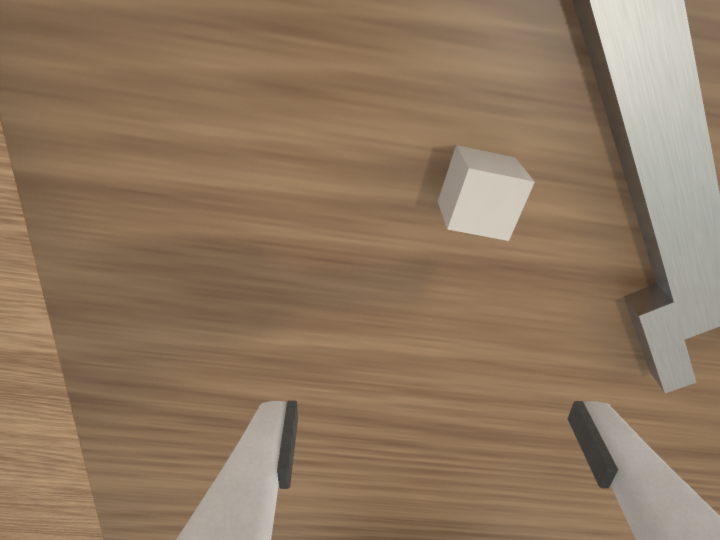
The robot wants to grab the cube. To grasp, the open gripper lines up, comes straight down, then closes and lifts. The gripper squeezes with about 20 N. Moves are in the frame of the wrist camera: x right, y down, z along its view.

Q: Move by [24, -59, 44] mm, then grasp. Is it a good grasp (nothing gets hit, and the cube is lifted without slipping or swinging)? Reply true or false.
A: true

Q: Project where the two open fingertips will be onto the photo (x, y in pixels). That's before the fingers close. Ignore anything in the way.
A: [384, 198] and [583, 200]

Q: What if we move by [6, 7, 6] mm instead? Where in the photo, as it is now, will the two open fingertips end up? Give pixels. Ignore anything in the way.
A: [325, 429] and [583, 429]

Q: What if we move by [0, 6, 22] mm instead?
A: [307, 406] and [538, 407]

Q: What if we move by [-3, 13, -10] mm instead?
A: [279, 479] and [576, 478]

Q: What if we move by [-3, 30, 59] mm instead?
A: [309, 443] and [493, 443]

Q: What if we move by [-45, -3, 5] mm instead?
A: [128, 391] and [390, 391]

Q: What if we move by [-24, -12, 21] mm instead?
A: [224, 347] and [457, 348]
